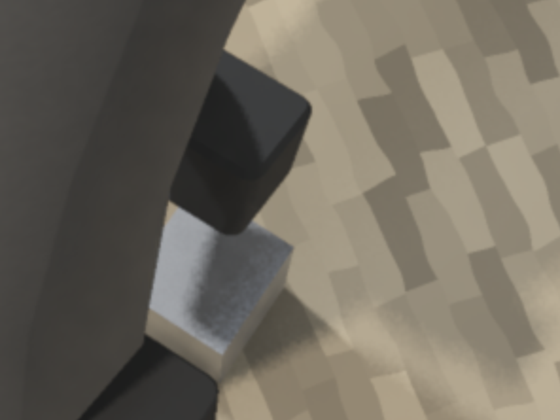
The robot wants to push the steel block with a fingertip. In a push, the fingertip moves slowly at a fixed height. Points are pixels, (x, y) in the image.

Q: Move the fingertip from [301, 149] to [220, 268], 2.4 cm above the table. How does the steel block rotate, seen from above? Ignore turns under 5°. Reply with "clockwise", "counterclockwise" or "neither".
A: neither
